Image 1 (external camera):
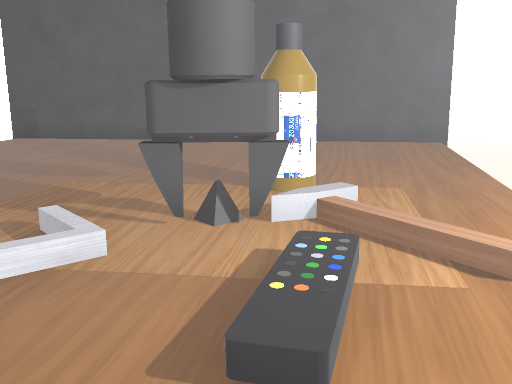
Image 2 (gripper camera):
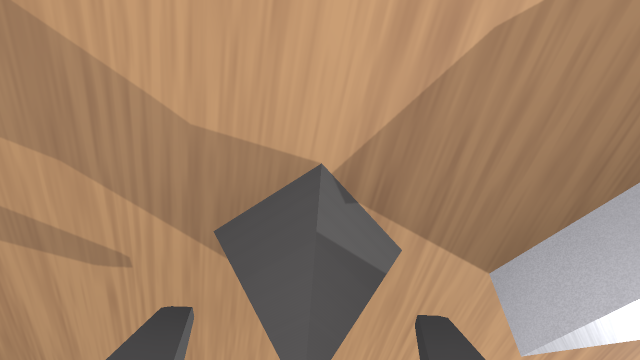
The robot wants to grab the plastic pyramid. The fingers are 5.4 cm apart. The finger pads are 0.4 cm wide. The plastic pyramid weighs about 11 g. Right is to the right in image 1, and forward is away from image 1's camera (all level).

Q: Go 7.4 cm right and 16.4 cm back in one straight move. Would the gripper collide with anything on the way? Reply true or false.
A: true
